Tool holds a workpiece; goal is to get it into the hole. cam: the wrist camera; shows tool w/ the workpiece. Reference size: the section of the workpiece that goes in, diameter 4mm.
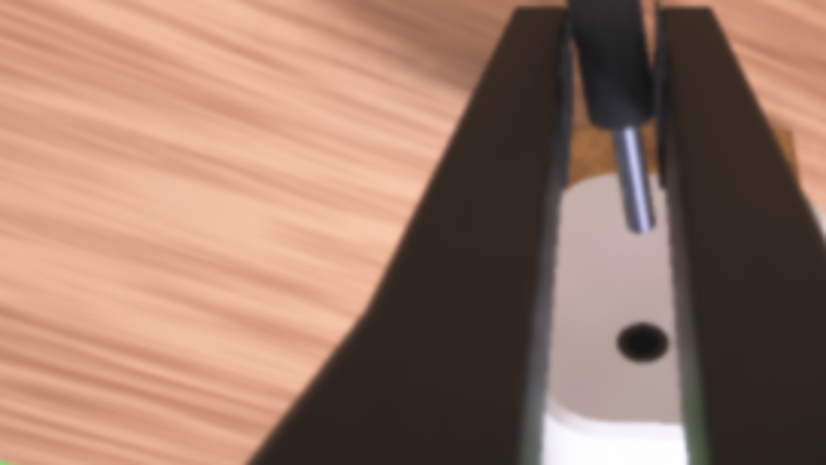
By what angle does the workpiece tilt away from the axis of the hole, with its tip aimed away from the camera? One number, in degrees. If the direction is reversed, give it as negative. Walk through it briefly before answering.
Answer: If it were straight, the workpiece would be seen about 48° from end-on
It's seen about 54° from end-on
Its back end leans 54 - 48 = 6° away from the camera, so its tip points toward the camera
=> -6
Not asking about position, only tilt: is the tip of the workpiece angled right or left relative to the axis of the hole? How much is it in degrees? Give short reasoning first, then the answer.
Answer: Tip at x=642, y=228
30 mm back along its center line: x=608, y=27
If it were straight, that would be at x=644, y=37
The difference has a component of 37.5 px left
At about 8.39 px/mm, that's 37.5 / 8.39 = 4.5 mm
Its back end leans asin(4.5 / 30) = 9° that way, so its tip points right
=> Right, 9°
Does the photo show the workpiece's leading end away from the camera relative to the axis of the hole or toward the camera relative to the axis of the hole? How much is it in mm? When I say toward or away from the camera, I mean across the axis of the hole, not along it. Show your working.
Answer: Tip at x=642, y=228, hole at x=643, y=342
Gap along the axis ≈ 19.4 mm
Pushed straight in, it lands at x=640, y=329
Its miss has a component of 13.3 px away from the camera
Scale that way ≈ 5.32 px/mm
Offset = 13.3 / 5.32 = 2.5 mm
=> Away, 2.5 mm
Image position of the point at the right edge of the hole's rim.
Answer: x=659, y=343
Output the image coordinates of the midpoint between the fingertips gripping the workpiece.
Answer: x=613, y=52
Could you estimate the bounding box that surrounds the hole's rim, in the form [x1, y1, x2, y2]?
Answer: [626, 330, 659, 355]
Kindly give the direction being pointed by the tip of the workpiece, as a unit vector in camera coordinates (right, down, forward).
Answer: [0.15, 0.87, 0.47]
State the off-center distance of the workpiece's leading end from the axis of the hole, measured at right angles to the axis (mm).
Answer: 2.5 mm
